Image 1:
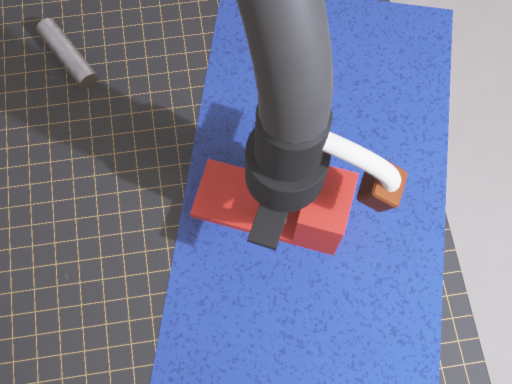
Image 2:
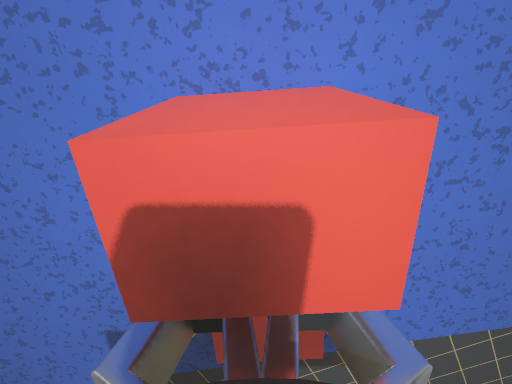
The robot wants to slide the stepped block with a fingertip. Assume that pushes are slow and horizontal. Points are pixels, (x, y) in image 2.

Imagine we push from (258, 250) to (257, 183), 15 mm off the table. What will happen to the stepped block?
It slides along with almost no turn.
